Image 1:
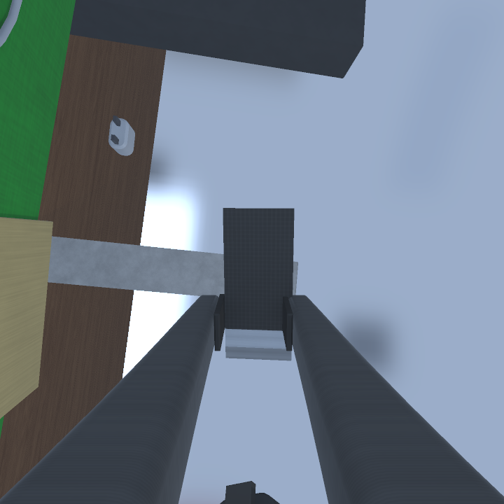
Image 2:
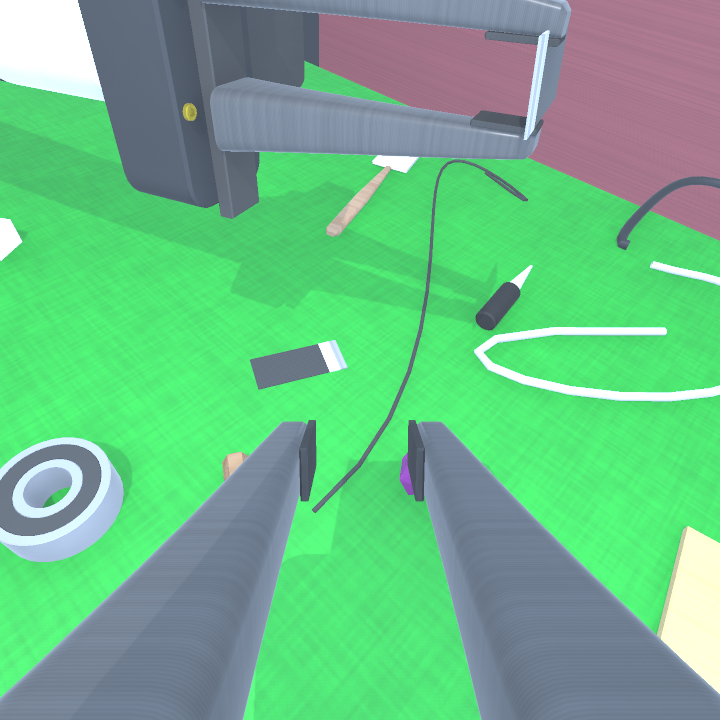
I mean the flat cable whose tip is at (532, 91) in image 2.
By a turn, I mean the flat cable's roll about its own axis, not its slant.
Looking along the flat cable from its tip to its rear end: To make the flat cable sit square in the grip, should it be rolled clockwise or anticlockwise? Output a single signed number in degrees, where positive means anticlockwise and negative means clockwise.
-5
